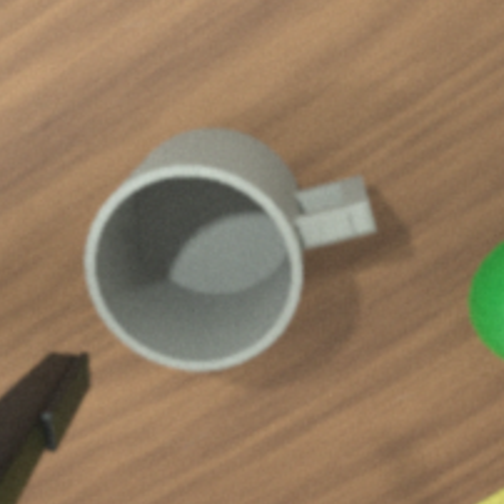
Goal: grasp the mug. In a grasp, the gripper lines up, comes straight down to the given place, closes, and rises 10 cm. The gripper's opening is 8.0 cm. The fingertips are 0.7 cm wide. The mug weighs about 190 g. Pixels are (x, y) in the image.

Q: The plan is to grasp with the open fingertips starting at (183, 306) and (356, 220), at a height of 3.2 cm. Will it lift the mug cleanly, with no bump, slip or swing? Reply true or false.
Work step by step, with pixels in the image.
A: Way in: a finger hits the mug at (168, 357).
Answer: false
